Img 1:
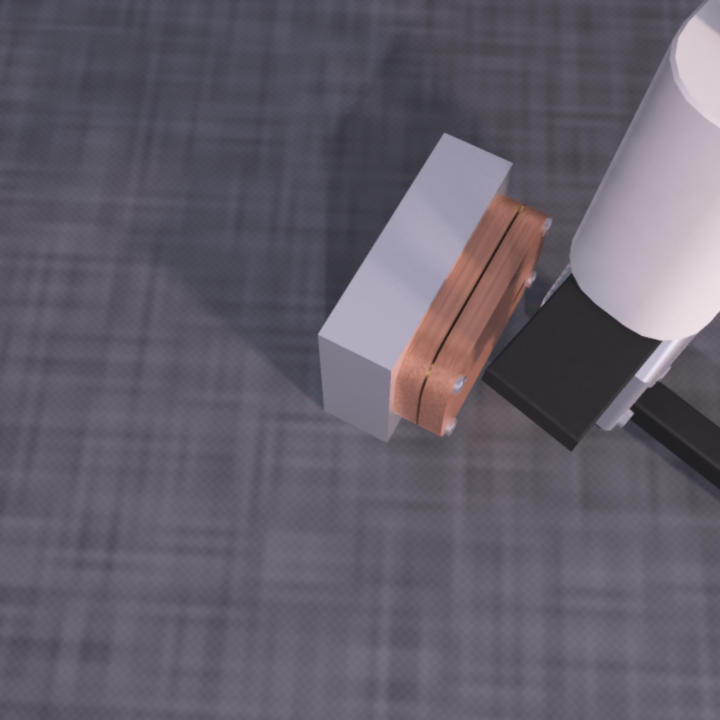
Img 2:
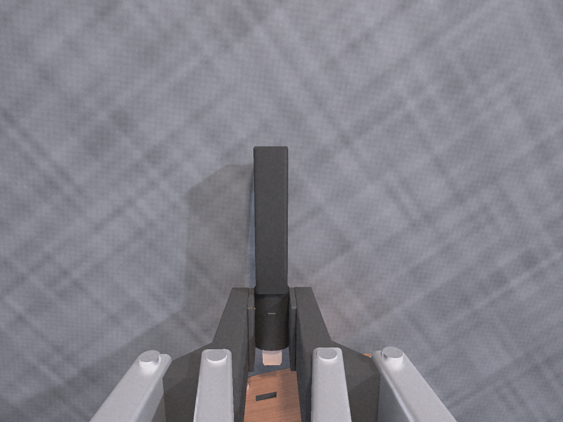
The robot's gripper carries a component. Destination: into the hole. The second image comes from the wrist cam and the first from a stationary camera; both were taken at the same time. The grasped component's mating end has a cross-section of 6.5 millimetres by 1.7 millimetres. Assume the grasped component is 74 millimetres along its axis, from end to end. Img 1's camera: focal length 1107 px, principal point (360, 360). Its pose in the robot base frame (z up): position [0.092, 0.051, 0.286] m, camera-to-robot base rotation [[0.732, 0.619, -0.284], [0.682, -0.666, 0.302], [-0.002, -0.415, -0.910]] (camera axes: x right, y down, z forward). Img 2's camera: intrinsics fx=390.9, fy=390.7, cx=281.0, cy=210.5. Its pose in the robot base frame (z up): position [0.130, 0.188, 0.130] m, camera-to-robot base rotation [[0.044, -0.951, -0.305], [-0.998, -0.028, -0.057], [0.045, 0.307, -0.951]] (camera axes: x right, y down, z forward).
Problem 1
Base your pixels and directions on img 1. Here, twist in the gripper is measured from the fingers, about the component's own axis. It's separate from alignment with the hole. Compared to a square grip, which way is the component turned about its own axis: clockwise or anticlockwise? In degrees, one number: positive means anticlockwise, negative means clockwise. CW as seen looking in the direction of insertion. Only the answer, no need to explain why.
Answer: 0.0
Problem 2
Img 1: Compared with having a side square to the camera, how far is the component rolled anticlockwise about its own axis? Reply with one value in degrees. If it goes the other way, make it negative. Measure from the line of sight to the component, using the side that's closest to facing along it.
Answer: -27.3
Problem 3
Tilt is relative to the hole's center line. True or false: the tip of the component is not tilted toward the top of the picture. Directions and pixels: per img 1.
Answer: False
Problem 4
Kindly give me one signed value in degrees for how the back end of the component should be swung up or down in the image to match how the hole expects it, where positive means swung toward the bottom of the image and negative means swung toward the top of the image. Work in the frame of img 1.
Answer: -12.4°
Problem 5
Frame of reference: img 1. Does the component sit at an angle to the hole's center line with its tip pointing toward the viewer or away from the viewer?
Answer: away
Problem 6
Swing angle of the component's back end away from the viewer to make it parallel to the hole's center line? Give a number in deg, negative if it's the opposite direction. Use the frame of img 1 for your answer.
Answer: 1.9
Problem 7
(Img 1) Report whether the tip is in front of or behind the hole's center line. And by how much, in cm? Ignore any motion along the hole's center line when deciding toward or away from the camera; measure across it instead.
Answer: 0.08 cm in front
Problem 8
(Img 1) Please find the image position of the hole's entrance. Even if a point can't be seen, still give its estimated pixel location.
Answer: (518, 292)
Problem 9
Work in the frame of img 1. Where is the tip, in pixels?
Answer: (549, 326)
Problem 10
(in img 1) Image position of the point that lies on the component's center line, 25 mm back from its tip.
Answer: (624, 384)
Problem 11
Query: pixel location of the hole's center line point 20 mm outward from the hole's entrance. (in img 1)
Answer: (586, 323)
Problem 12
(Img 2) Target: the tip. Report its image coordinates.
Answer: (272, 363)
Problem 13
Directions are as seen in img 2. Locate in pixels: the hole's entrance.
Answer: (266, 396)
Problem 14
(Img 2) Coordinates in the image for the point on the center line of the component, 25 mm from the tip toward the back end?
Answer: (271, 297)
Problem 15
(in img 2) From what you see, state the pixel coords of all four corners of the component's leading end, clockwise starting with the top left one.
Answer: (264, 362), (279, 362), (279, 365), (264, 365)
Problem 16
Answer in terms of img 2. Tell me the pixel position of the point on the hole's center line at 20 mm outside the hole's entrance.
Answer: (253, 349)
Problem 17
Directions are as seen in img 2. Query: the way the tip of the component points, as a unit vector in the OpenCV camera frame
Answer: [0.00, 0.97, 0.24]
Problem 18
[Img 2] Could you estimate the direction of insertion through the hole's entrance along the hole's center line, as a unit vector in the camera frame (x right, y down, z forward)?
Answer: [0.20, 0.93, 0.31]
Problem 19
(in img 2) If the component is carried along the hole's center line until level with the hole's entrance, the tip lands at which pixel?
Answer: (279, 390)
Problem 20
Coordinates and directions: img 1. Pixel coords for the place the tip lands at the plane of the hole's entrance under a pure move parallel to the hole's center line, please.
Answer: (510, 308)
